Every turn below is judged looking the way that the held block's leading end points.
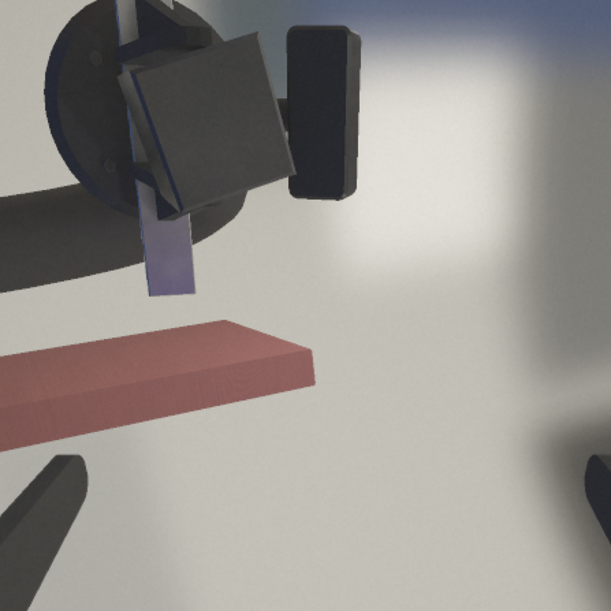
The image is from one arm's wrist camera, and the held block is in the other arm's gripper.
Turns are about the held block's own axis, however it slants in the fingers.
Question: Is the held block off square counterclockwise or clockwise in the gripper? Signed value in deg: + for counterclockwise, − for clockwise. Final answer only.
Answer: -16.2
